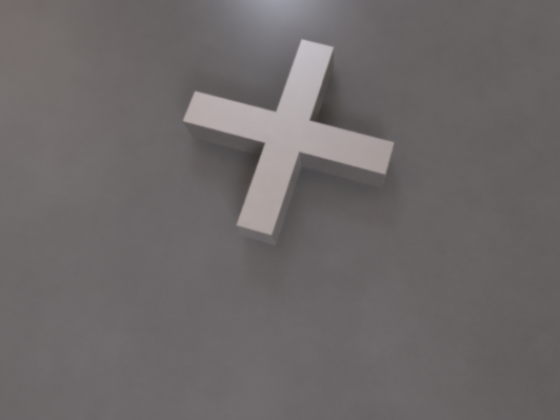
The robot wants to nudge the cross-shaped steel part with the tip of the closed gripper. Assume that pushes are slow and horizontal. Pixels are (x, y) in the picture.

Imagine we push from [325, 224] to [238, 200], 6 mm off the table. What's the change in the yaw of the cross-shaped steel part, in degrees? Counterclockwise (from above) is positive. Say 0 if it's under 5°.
-26
